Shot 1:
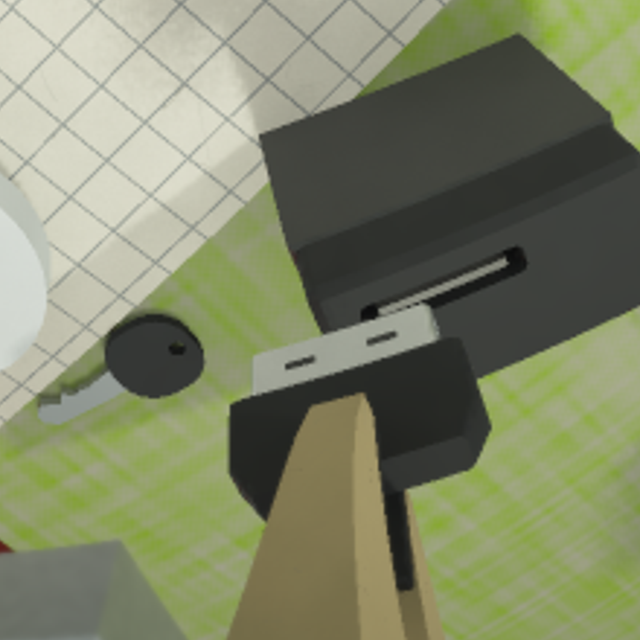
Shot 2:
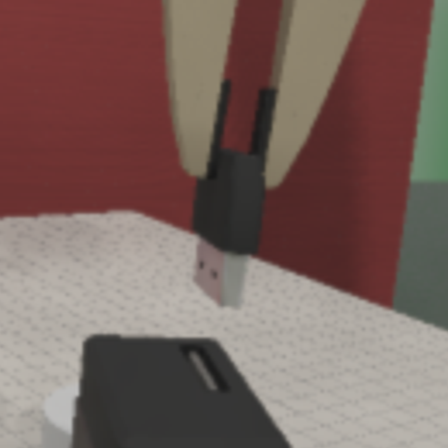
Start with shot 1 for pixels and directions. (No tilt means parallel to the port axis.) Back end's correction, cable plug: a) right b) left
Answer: a
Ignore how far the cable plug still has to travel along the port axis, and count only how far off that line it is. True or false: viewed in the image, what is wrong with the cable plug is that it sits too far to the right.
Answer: False
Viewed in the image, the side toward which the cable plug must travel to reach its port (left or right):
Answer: Right
